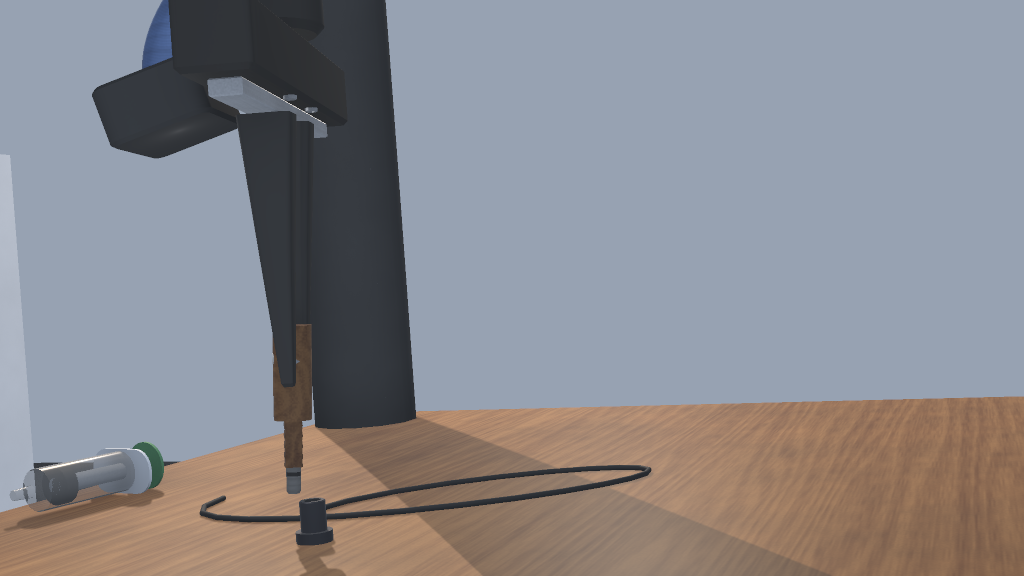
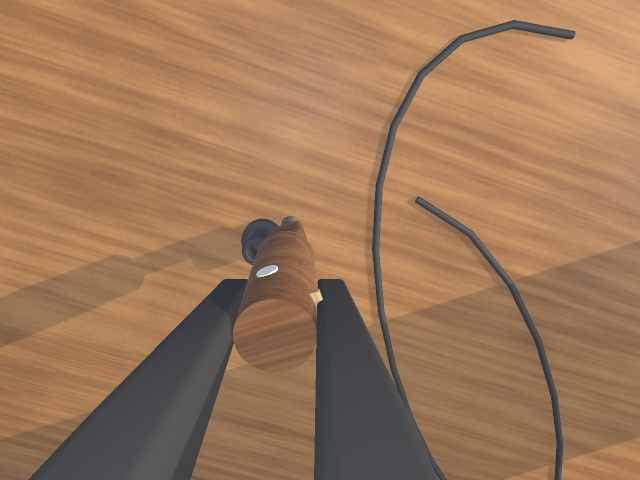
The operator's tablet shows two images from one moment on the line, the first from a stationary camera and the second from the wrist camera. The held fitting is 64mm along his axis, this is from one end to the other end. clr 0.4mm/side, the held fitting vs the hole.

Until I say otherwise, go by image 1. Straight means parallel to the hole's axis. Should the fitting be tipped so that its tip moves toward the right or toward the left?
Its tip should move toward the right.

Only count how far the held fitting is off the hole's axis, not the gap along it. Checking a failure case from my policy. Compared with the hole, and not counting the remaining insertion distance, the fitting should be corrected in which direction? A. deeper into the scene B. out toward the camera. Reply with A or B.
B

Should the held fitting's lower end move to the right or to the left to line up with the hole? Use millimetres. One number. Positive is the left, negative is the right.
-7

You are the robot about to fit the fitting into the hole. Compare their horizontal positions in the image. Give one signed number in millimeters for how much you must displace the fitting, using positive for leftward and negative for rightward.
-7 mm

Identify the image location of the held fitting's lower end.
[293, 493]

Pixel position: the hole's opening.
[312, 499]

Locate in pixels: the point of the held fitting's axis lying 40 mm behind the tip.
[292, 388]

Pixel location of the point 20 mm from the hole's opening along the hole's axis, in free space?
[308, 446]

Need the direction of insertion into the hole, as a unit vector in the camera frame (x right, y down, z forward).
[0.07, 1.00, 0.01]

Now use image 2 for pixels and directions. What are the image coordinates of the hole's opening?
[257, 251]

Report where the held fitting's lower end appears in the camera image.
[290, 223]

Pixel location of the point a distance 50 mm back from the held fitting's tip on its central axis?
[280, 299]

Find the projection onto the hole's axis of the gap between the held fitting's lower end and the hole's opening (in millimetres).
1 mm

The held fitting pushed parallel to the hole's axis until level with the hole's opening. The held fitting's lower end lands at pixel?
[290, 222]

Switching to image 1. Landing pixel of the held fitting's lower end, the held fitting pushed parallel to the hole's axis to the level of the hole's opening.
[294, 495]
